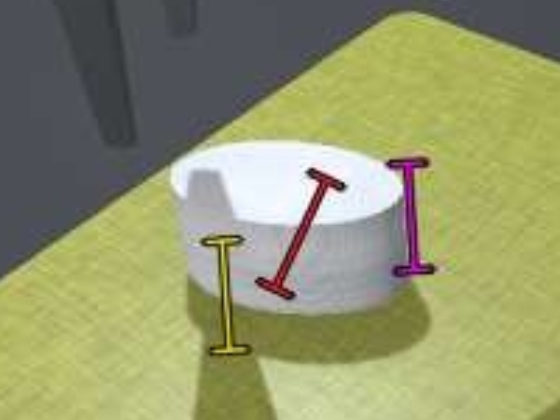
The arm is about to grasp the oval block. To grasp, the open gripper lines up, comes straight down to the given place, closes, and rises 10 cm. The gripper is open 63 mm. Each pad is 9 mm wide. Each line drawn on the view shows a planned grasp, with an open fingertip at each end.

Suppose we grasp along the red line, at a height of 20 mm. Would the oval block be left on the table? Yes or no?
No
